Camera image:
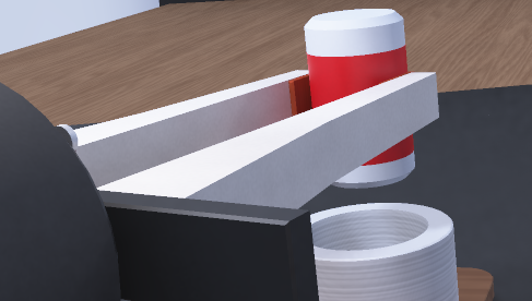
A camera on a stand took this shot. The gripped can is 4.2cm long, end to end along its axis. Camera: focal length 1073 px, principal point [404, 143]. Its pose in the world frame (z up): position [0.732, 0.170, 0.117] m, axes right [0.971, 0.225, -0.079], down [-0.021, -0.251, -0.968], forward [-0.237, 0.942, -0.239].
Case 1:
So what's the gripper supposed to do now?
It's lined up and straight, so slide it straight in.
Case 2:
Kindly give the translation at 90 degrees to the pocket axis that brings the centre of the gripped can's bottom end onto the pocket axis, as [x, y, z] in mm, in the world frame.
[-1.6, -1.2, 0.0]
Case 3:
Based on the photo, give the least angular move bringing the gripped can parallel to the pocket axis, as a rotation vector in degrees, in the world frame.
[0, 0, 0]
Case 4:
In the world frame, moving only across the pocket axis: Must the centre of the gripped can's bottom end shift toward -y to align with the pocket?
yes
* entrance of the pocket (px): [365, 228]
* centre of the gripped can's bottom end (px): [367, 176]
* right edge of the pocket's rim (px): [428, 222]
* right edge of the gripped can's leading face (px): [407, 172]
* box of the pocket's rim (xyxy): [302, 209, 428, 250]
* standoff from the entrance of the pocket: 13.9 mm
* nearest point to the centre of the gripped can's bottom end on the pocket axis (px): [360, 178]
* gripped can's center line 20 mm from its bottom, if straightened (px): [361, 101]
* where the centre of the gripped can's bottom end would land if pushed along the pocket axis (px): [372, 227]
